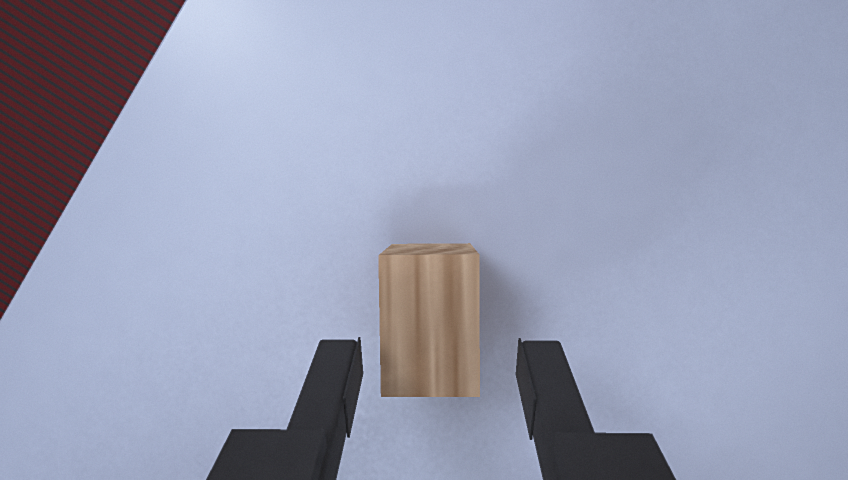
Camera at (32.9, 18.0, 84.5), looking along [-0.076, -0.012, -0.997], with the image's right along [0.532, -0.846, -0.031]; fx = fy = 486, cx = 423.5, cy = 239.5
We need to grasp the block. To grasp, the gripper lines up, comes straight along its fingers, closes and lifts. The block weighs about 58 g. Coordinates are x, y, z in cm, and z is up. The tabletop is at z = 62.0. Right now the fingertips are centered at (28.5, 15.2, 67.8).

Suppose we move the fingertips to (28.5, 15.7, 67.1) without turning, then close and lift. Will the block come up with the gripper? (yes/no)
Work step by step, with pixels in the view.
Open fingertips: (354, 341) and (502, 342)
Their height above the table: 5.1 cm
Way in: clear.
The fingers overlap it by 0.3 cm from their tips.
Width at the pads: 3.5 cm
Once gripped, the pads press on it head-on.
Weight: about 58 g
Center of mass: (430, 311)
The pads can hold that.
Answer: yes

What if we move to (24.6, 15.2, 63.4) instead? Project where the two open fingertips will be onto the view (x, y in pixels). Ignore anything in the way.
(332, 396) and (453, 397)

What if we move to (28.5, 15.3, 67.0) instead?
(363, 346) and (510, 347)

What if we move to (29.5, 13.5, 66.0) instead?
(420, 342) and (561, 343)
